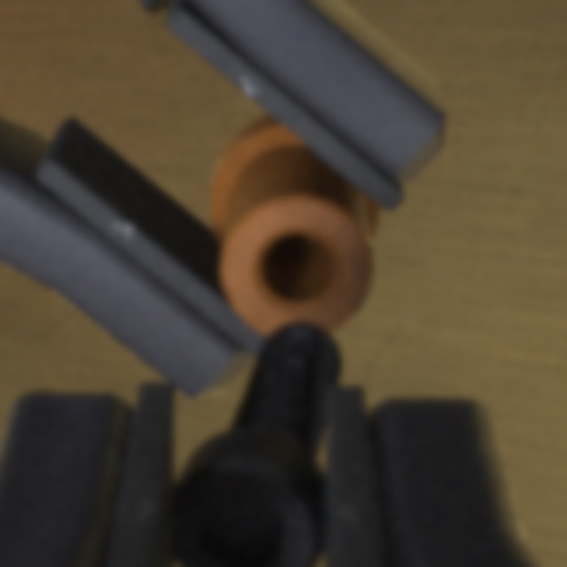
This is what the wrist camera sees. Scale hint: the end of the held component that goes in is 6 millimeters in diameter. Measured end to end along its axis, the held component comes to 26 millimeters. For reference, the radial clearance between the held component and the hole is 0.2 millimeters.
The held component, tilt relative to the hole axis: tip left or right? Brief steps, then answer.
Tip at x=301, y=358
20 mm back along its center line: x=258, y=487
If it were straight, that would be at x=307, y=487
The difference has a component of 48.2 px left
At about 16.7 px/mm, that's 48.2 / 16.7 = 2.9 mm
Its tail end leans asin(2.9 / 20) = 8° that way, so its tip points right
=> Right
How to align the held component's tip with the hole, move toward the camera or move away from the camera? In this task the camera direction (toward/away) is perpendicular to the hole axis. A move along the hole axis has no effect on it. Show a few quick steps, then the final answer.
Tip at x=301, y=358, hole at x=297, y=270
Gap along the axis ≈ 30.1 mm
Pushed straight in, it lands at x=296, y=221
Its miss has a component of 49.3 px toward the camera
Scale that way ≈ 11.22 px/mm
Offset = 49.3 / 11.22 = 4.4 mm
=> Away
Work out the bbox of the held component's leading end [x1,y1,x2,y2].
[260, 319, 342, 397]
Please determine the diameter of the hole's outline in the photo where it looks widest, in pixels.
74 px
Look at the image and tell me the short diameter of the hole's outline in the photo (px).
70 px
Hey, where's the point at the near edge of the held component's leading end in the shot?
x=300, y=319
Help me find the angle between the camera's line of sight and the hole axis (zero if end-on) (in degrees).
20°
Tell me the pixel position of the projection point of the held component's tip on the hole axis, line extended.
x=303, y=417
